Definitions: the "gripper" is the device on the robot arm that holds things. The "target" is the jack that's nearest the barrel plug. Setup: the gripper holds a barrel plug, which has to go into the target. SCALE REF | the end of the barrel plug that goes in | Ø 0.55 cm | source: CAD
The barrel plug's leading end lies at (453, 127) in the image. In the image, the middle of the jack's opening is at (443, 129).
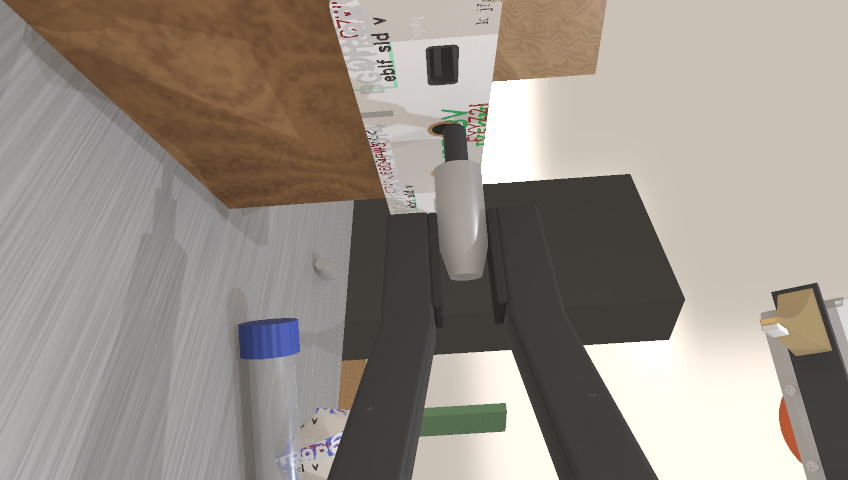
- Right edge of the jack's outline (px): (455, 128)
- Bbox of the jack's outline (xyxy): [432, 123, 455, 134]
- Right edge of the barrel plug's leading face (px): (462, 126)
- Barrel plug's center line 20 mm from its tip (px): (460, 206)
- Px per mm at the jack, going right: 4.2
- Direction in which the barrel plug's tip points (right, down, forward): [-0.06, -0.96, 0.28]
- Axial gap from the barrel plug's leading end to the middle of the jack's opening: 0.1 mm
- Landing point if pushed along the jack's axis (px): (453, 126)
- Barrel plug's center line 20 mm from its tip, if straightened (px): (460, 206)
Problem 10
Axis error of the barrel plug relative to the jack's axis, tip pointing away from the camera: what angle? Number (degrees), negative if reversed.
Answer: 0
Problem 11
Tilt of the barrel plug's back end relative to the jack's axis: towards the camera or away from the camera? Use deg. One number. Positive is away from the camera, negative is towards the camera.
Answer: 0
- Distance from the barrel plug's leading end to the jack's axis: 2.6 mm
